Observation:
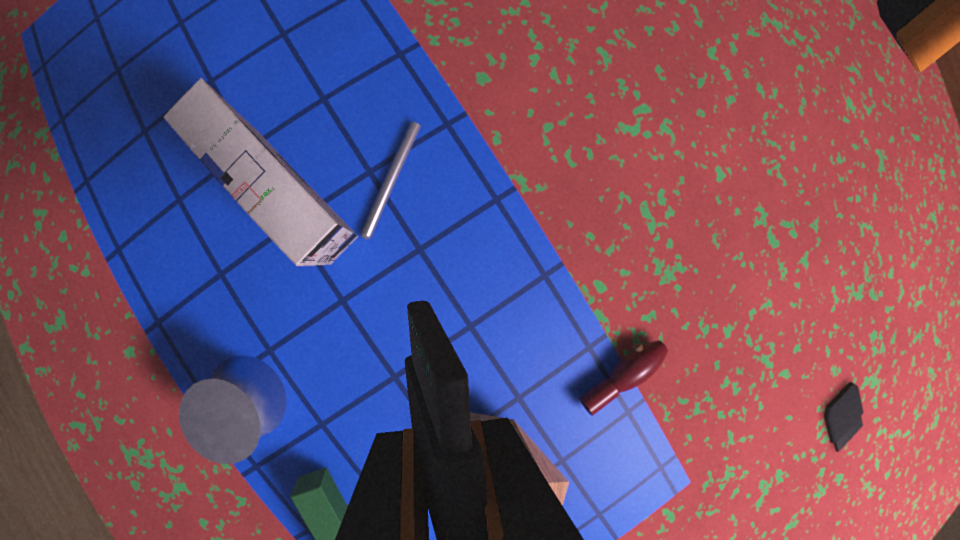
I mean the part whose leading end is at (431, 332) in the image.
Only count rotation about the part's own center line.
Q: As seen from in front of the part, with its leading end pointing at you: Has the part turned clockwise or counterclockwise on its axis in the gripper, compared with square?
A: counterclockwise

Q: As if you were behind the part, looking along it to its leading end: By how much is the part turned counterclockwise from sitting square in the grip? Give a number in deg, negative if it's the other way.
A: -9

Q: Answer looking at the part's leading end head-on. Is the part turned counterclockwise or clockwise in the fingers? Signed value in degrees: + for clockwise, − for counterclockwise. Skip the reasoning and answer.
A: -9
